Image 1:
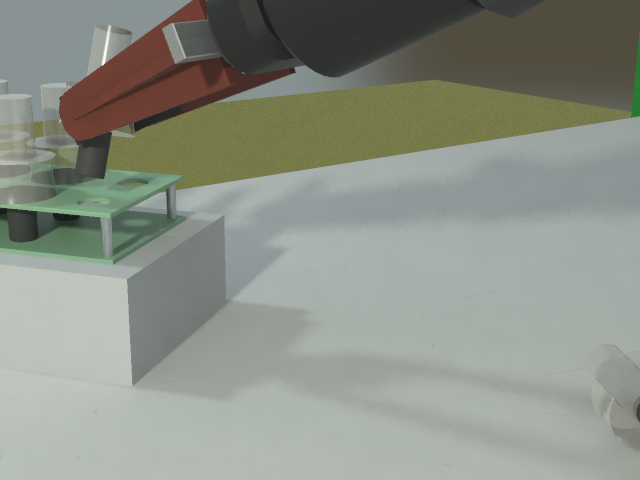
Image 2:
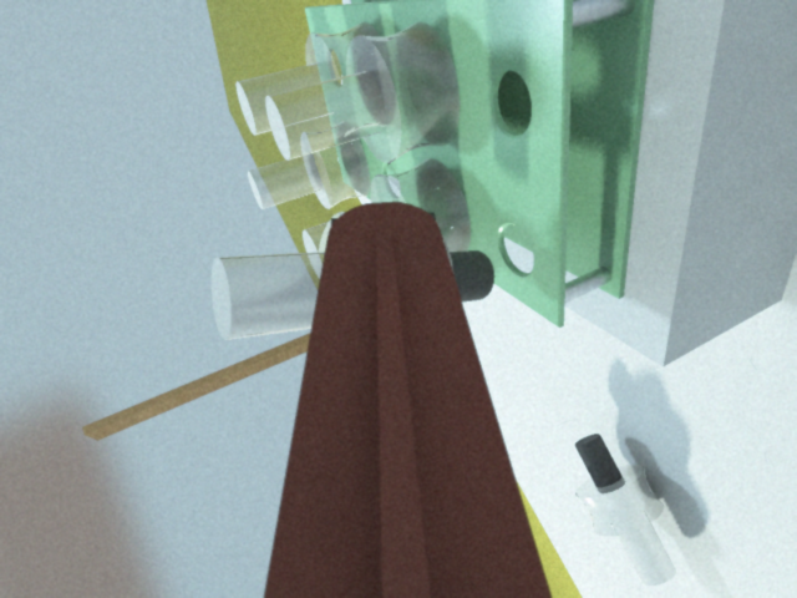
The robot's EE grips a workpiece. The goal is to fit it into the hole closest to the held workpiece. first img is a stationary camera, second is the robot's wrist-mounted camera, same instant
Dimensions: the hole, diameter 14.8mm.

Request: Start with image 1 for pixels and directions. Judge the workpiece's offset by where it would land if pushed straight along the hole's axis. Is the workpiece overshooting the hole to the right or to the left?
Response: left
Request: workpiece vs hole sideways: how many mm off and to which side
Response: 1.5 mm, left
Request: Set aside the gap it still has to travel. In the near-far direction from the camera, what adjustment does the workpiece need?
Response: Move it farther from the camera.
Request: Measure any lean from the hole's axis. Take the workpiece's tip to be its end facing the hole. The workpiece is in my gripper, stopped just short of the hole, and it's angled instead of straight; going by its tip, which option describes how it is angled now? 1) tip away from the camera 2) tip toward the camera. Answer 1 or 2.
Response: 2
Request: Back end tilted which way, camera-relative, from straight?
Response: Away from the camera.
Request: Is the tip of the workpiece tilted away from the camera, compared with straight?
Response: No
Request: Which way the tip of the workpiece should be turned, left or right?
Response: It should be turned to the right.
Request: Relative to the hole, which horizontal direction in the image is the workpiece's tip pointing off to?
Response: Left
